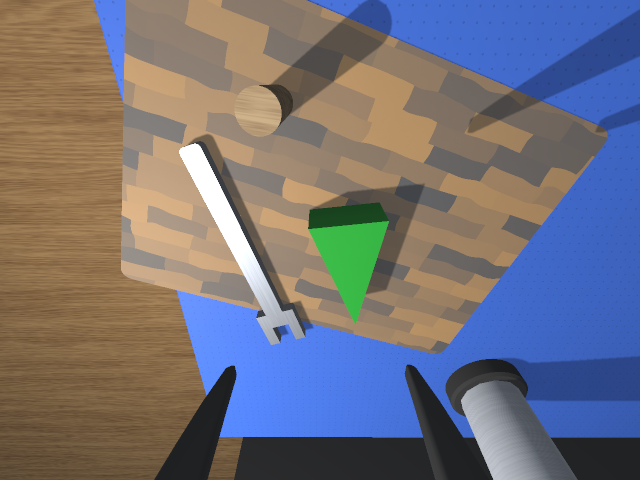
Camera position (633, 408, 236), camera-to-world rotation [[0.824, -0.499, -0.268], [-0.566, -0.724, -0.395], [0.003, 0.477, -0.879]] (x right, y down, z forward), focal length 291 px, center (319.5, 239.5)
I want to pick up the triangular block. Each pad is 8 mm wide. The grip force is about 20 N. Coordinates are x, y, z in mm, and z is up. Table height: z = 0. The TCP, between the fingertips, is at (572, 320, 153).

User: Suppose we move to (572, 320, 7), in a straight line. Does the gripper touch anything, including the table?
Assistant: Yes.
